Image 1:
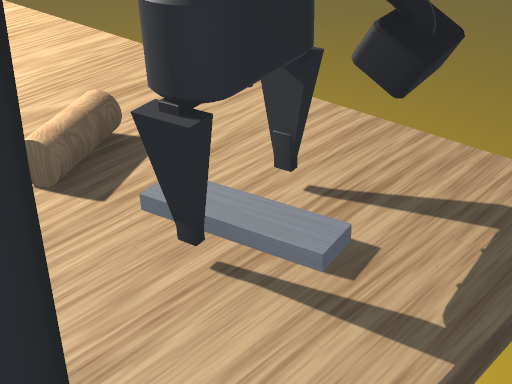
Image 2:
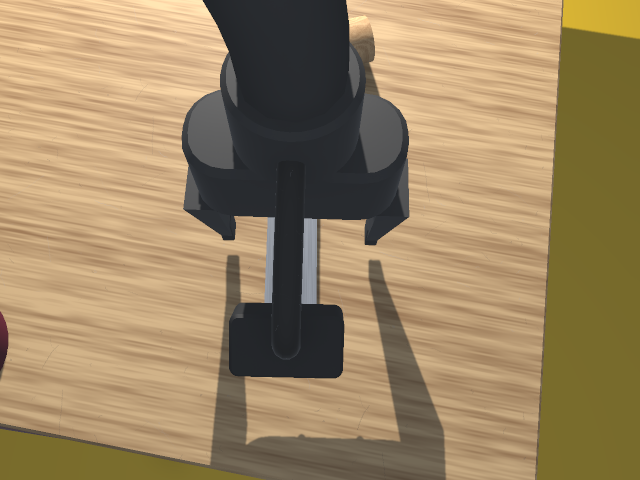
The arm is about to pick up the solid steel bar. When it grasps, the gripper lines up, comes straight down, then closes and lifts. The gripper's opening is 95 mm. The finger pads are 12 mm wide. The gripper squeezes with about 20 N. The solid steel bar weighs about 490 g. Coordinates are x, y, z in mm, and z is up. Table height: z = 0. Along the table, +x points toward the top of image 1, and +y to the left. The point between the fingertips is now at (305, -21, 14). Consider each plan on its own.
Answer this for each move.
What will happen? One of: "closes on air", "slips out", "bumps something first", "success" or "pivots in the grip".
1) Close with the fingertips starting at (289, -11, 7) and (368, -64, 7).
bumps something first
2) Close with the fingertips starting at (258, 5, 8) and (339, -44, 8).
success
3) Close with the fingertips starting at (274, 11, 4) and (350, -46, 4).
success
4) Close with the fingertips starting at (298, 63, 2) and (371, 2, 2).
pivots in the grip
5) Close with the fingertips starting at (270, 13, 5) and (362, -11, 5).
pivots in the grip
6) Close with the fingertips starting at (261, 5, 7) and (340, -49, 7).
success
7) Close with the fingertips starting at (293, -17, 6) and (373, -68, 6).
bumps something first
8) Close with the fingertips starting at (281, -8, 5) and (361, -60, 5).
success
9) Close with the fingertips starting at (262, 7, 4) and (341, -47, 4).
success
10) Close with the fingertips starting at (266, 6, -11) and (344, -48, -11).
bumps something first
